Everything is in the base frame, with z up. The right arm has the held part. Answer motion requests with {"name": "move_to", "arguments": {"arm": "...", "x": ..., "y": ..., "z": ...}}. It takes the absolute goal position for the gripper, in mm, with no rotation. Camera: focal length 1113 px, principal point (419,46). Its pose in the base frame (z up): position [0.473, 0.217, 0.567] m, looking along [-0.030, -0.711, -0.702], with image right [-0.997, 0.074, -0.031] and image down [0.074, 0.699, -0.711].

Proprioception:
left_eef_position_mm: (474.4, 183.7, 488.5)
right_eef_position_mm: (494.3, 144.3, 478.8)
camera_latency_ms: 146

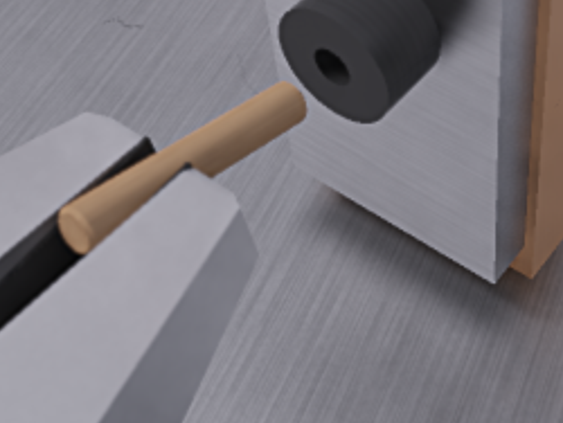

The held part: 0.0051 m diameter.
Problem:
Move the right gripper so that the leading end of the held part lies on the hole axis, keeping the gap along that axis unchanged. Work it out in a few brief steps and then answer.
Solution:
Now at (494.3, 144.3, 478.8)
Move by (0.7, -0.6, -1.8)
x: 494.3 + 0.7 = 495.0
y: 144.3 - 0.6 = 143.7
z: 478.8 - 1.8 = 477.0
Answer: {"name": "move_to", "arguments": {"arm": "right", "x": 495.0, "y": 143.7, "z": 477.0}}
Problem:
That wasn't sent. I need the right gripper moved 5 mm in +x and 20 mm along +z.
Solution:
{"name": "move_to", "arguments": {"arm": "right", "x": 499.3, "y": 144.3, "z": 498.8}}
